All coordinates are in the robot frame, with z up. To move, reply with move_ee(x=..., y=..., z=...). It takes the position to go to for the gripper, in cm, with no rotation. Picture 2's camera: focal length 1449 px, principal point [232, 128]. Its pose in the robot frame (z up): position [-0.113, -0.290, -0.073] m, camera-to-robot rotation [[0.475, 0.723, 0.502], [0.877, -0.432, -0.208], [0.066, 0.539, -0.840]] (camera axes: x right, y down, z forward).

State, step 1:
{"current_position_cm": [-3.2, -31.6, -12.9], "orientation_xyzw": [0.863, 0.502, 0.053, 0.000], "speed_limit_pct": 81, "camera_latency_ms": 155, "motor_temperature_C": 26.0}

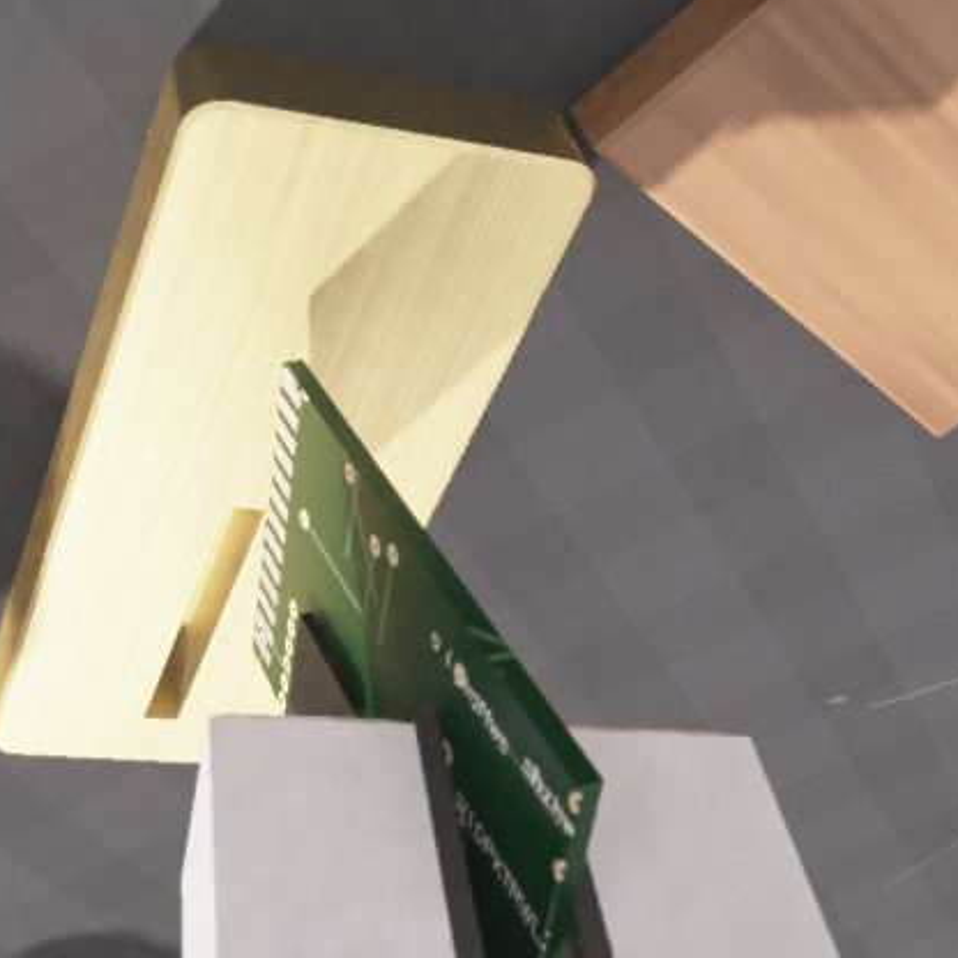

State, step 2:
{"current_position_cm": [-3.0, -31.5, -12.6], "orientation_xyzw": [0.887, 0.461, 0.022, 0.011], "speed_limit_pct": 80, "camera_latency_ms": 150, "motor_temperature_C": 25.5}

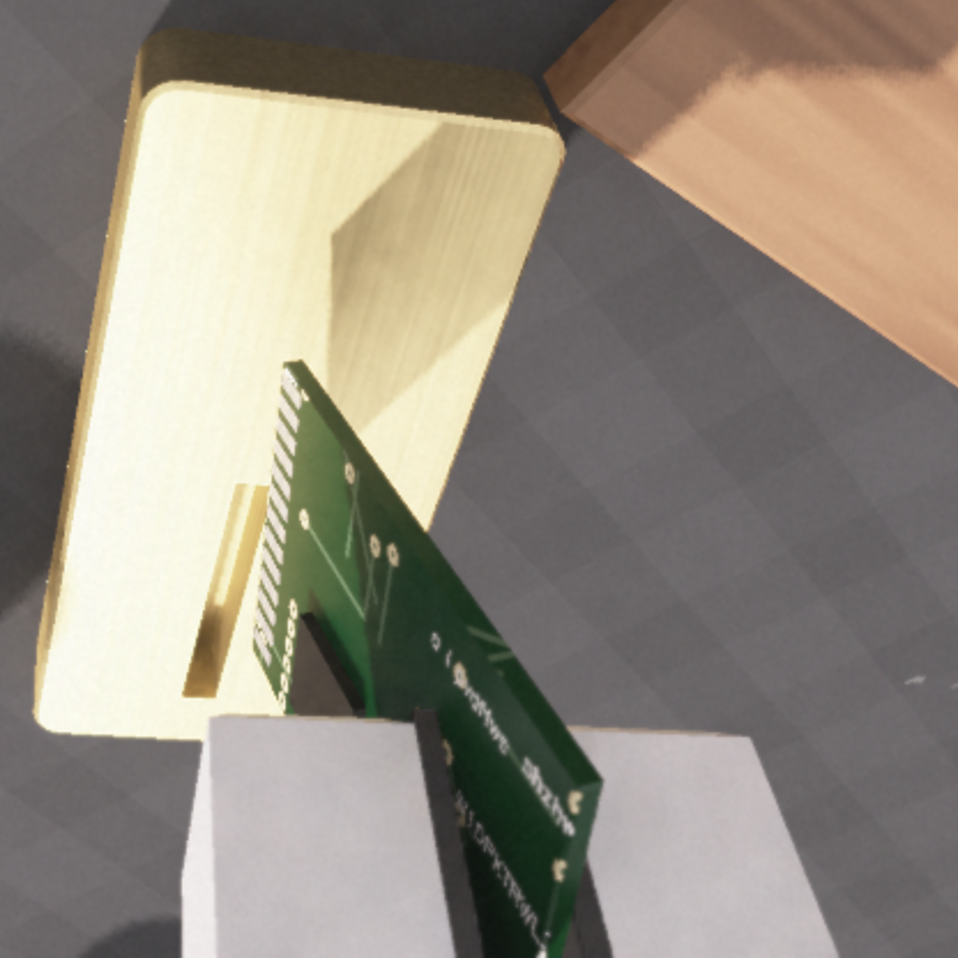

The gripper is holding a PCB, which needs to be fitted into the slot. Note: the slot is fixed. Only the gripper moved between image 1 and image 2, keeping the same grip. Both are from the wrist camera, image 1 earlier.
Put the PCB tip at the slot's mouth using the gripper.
move_ee(x=-1.4, y=-32.8, z=-13.5)
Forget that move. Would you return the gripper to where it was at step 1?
move_ee(x=-3.2, y=-31.6, z=-12.9)
